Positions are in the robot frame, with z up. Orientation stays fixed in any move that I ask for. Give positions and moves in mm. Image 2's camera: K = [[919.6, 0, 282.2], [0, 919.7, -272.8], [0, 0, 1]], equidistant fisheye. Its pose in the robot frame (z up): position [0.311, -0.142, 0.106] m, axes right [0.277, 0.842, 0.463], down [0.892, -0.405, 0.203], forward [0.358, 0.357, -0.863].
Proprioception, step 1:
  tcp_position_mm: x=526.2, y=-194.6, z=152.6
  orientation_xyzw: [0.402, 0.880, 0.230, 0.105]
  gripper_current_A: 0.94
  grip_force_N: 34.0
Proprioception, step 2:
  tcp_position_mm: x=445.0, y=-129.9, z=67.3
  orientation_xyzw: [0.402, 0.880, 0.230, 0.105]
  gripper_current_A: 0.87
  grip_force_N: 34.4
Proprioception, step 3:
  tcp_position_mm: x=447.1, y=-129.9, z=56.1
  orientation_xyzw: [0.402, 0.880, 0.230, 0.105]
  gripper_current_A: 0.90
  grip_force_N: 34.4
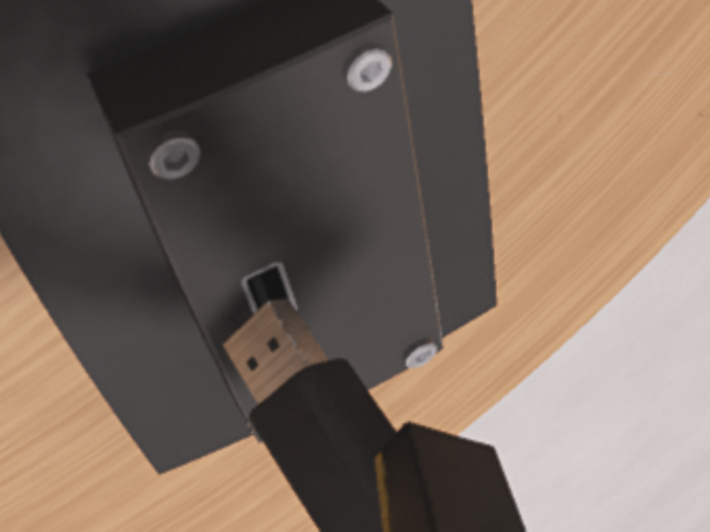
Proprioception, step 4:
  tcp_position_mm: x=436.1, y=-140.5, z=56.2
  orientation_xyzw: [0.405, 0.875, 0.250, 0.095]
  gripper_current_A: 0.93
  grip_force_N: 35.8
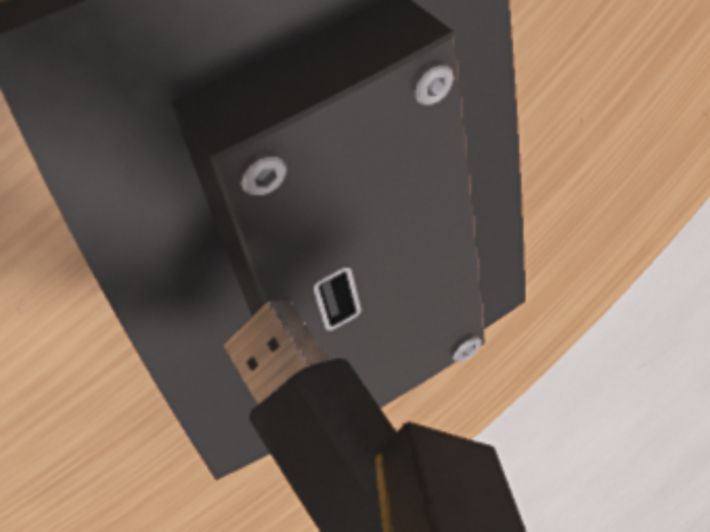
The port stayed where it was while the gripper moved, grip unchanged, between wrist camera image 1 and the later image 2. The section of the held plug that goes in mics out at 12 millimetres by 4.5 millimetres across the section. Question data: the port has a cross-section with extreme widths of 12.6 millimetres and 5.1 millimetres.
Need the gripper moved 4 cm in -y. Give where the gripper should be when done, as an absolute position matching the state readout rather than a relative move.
x=436.1, y=-180.5, z=56.2

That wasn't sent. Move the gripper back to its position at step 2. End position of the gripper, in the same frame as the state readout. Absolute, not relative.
x=445.0, y=-129.9, z=67.3

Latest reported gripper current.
0.93 A
